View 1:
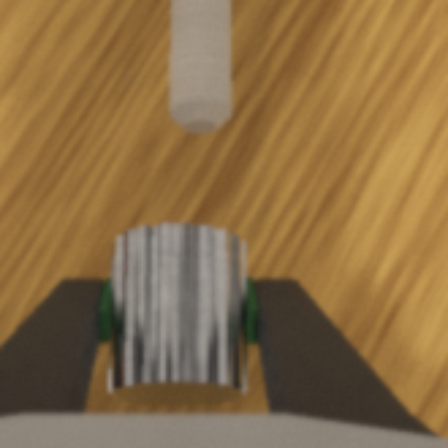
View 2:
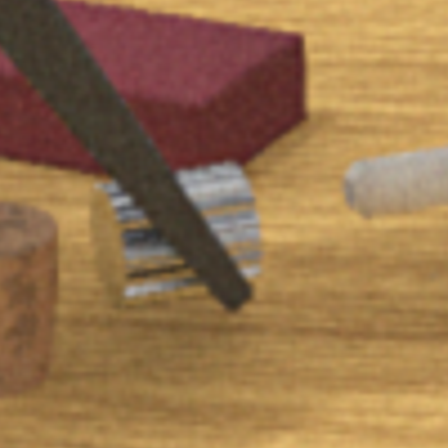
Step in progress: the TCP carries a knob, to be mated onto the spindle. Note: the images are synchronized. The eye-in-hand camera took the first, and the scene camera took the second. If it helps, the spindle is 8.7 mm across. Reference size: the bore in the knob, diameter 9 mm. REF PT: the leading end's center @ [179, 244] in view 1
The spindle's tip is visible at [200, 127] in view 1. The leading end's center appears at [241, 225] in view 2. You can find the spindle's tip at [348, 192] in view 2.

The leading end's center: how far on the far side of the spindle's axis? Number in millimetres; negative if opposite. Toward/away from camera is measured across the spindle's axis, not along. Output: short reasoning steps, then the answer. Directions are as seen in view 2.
View 2: leading end at [241, 225], spindle at [348, 192]
View 1: leading end at [179, 244], spindle at [200, 127]
Let g be the gap along the axis, d the offset away from view 2's camera, and s the offset downward in view 2
s ≈ 2.3 mm
In view 2 it looks 16.6 mm out along the axis: 0.94 g + 0.33 d = 16.6
In view 1 it looks -3.0 mm across the axis (right is positive): -0.92 d + 0.39 s = -3.0
Solving: g = 16.2 mm, d = 4.2 mm
Answer: 4.2
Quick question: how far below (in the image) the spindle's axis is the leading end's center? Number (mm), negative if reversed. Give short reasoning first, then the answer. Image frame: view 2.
Leading end at [241, 225], spindle at [348, 192]
Gap along the axis ≈ 16.1 mm
Pushed straight on, it lands at [342, 208]
Its miss has a component of 15.5 px toward the bottom of the picture
Scale that way ≈ 6.79 px/mm
Offset = 15.5 / 6.79 = 2.3 mm
Answer: 2.3
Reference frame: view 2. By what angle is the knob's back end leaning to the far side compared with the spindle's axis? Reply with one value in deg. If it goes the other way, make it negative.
0
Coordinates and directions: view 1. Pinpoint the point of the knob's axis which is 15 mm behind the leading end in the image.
[178, 350]
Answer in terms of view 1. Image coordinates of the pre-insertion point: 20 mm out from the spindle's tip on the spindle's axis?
[201, 263]
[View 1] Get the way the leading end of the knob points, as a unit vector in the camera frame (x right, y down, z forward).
[0.00, -0.95, 0.31]
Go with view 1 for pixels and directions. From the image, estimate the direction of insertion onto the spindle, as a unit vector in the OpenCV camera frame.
[0.00, -0.95, 0.31]
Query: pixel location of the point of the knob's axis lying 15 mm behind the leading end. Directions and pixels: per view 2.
[146, 240]
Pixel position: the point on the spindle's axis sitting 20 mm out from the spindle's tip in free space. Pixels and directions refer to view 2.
[222, 212]
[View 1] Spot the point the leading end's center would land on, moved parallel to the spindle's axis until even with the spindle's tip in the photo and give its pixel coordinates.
[179, 137]
